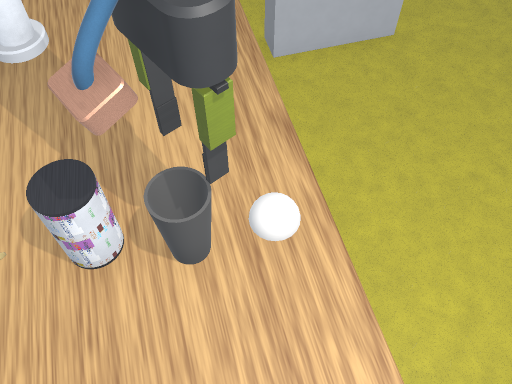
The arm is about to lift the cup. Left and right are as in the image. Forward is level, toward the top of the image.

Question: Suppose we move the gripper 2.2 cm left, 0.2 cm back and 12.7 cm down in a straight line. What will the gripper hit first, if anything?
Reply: The cup
